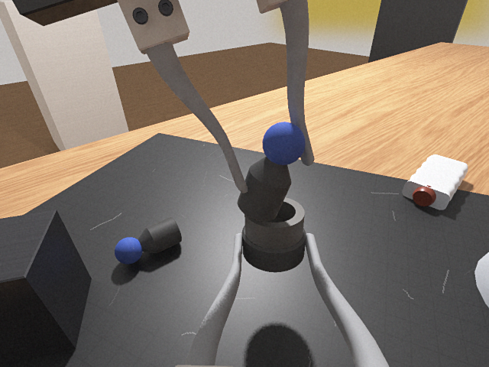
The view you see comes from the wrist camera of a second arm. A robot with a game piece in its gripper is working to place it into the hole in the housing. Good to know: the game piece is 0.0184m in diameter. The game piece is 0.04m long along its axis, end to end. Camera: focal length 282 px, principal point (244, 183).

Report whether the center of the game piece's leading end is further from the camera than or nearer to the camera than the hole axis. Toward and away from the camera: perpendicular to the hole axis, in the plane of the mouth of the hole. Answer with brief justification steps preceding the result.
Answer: Leading end at (256, 208), hole at (274, 210)
Gap along the axis ≈ 3.2 mm
Pushed straight in, it lands at (256, 214)
Its miss has a component of 4.4 px nearer to the camera
Scale that way ≈ 1.19 px/mm
Offset = 4.4 / 1.19 = 3.7 mm
Answer: nearer

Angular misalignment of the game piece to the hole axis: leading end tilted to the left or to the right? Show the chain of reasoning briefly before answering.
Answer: Leading end at (256, 208)
30 mm back along its center line: (281, 148)
If it were straight, that would be at (256, 143)
The difference has a component of 25.0 px to the right
At about 2.55 px/mm, that's 25.0 / 2.55 = 9.8 mm
Its tail end leans asin(9.8 / 30) = 19° that way, so its leading end points to the left
Answer: left
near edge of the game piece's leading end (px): (255, 220)
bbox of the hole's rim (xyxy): [253, 199, 295, 222]
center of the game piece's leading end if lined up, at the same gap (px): (274, 204)
